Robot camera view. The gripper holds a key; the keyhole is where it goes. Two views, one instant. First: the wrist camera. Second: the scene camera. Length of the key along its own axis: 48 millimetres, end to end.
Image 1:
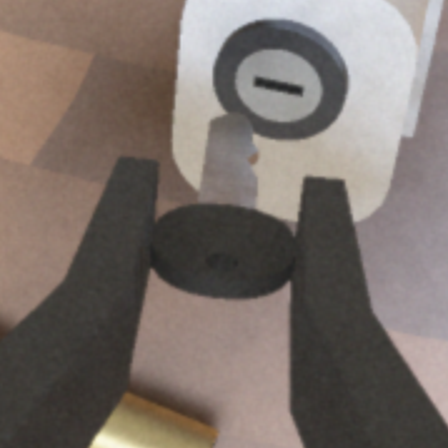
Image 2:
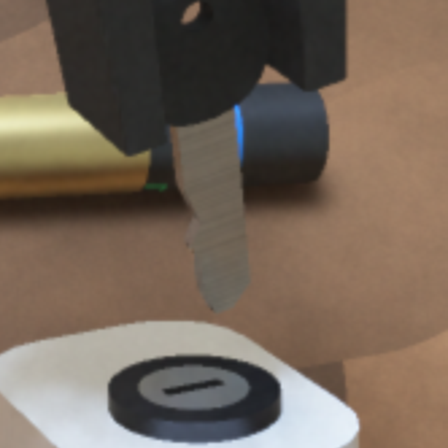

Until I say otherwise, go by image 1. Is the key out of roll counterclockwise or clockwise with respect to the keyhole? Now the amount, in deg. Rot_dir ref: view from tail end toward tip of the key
counterclockwise, 2 degrees
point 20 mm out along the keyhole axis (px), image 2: [188, 245]
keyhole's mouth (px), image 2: [193, 387]
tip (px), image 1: [236, 119]
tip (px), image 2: [220, 307]
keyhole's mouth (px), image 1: [278, 86]
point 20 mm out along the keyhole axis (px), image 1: [250, 160]
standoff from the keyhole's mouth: 10.4 mm

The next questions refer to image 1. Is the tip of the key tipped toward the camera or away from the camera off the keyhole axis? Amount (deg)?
away, 13 degrees

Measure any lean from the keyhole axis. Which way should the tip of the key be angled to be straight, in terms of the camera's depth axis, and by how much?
Toward the camera, 13°
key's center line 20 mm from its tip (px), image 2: [207, 179]
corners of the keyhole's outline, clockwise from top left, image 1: [254, 75], [304, 86], [302, 96], [252, 86]

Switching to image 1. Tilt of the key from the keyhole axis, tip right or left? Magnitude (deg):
left, 7 degrees
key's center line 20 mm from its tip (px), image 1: [230, 180]
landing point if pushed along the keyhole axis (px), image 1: [251, 82]
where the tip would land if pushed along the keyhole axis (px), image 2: [222, 380]
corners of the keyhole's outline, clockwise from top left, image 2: [160, 390], [218, 378], [226, 384], [168, 396]
